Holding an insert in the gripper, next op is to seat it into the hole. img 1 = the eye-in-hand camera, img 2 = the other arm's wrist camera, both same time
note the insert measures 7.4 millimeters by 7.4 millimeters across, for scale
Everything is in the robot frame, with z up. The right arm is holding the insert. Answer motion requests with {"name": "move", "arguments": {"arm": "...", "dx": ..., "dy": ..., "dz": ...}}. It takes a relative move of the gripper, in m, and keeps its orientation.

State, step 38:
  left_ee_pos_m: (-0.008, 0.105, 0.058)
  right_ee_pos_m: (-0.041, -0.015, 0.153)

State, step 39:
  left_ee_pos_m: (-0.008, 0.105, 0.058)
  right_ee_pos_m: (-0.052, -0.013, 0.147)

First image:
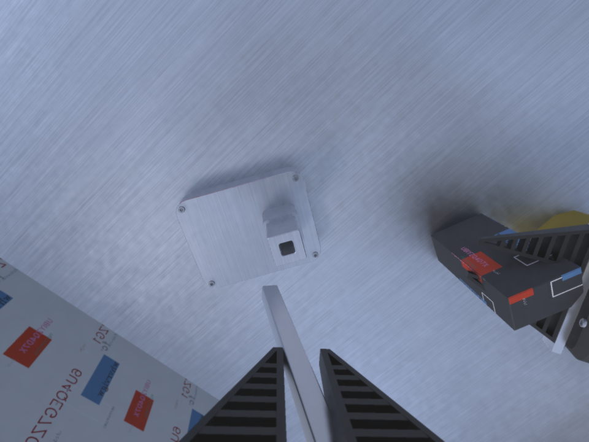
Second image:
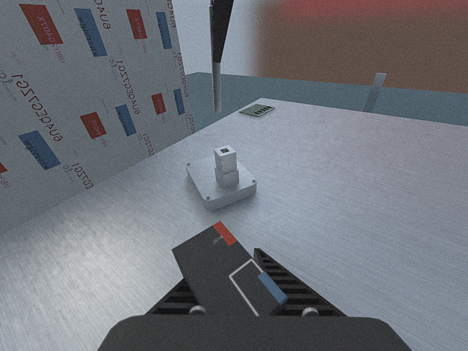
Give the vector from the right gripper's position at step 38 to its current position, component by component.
(-0.011, 0.002, -0.006)
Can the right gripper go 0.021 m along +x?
{"name": "move", "arguments": {"arm": "right", "dx": 0.021, "dy": 0.000, "dz": 0.000}}
